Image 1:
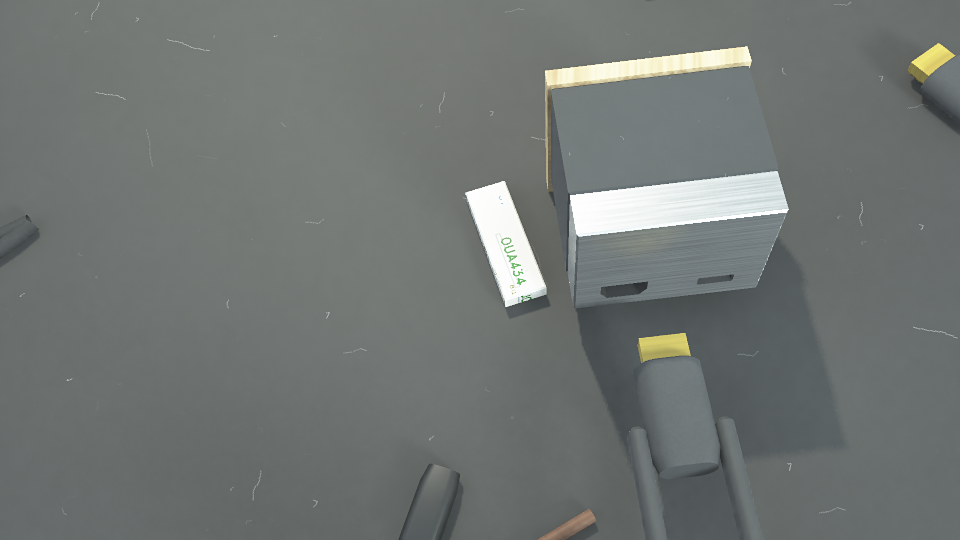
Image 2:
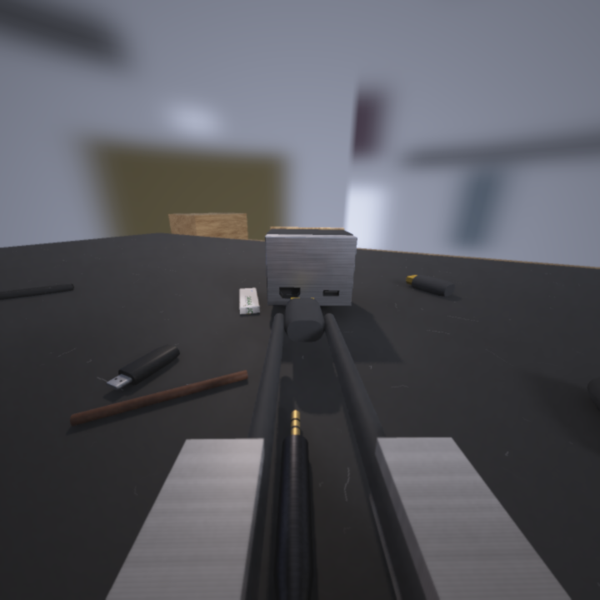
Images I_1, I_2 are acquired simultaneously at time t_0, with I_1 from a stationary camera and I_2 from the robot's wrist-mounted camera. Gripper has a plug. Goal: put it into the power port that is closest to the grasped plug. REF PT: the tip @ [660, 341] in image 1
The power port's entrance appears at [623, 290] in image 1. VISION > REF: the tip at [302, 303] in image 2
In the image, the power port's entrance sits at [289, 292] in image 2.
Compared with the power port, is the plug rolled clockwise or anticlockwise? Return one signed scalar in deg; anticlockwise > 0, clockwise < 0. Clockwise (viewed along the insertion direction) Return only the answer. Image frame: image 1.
0
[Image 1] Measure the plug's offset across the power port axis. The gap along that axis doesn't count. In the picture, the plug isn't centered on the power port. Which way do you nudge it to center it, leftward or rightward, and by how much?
Leftward, 8.7 mm
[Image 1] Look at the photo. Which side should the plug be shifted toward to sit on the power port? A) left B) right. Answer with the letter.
A
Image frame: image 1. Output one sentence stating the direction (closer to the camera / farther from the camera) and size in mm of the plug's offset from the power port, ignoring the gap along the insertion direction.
The plug is 2.0 mm farther from the camera.
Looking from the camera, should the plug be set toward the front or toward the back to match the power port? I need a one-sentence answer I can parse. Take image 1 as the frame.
It should be set toward the front.
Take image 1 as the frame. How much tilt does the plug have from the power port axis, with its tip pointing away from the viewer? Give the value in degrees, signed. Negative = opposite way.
+4
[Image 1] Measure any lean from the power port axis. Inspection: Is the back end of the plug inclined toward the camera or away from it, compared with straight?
The back end is inclined 4° toward the camera.
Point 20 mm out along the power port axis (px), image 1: [634, 343]
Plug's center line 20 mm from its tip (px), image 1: [672, 396]
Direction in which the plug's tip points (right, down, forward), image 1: [-0.09, -0.84, 0.53]
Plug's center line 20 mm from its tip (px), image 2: [303, 313]
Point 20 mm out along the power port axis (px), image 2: [289, 302]
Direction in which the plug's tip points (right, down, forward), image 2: [-0.02, -0.30, 0.95]
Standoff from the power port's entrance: 19.8 mm
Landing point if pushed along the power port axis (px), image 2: [301, 293]
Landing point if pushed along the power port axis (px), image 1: [649, 287]
